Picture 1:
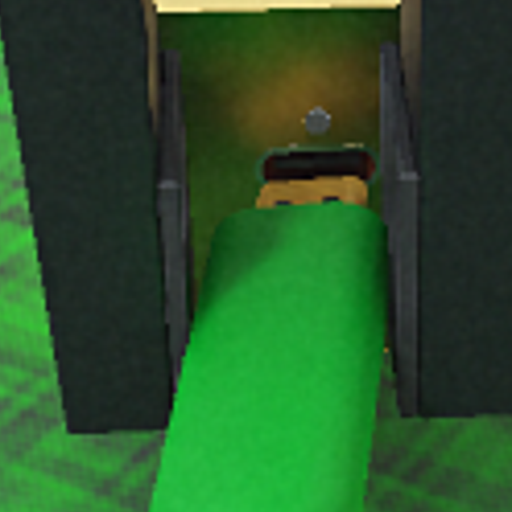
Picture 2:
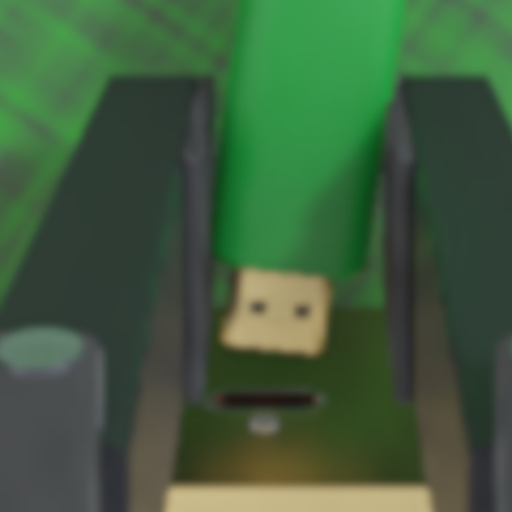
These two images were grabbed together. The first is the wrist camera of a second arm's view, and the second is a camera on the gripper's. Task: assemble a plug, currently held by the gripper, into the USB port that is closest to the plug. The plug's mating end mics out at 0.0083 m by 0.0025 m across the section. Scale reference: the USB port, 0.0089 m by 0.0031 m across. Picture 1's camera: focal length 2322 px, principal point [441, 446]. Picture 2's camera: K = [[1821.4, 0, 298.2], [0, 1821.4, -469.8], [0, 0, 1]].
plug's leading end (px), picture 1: [313, 191]
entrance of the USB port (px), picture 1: [318, 168]
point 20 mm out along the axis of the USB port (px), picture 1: [331, 316]
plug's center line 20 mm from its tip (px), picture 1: [284, 357]
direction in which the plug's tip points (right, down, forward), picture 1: [0.06, -0.66, 0.74]
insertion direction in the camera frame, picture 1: [-0.09, -0.63, 0.77]
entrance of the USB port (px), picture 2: [265, 400]
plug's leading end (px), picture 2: [271, 344]
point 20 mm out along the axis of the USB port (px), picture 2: [265, 156]
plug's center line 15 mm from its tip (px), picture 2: [299, 159]
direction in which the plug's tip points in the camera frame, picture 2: [-0.15, 0.99, -0.06]
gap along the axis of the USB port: 5 mm
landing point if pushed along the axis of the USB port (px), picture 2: [271, 406]
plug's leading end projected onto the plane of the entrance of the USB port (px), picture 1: [310, 156]
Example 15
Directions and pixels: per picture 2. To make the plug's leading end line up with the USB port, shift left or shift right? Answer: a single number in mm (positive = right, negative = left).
-1
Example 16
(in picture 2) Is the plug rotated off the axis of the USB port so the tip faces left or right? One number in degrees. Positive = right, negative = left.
-9
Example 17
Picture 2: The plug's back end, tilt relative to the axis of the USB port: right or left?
right
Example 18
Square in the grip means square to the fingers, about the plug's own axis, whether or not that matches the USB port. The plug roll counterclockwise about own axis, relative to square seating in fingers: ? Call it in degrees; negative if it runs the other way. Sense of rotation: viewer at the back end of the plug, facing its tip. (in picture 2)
+9
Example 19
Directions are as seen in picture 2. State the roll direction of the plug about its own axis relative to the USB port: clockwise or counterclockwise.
counterclockwise
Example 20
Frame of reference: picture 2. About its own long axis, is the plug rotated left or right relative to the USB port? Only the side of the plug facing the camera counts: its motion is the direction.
right
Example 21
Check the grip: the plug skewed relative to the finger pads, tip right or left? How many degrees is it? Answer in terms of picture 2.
left, 9°
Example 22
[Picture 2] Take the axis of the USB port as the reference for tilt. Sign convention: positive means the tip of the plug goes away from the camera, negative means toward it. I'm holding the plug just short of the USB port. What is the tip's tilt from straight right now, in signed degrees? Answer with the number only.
-3
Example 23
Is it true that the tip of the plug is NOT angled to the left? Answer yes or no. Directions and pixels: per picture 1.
yes
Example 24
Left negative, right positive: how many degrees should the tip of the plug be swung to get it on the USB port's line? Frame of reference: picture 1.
-9°
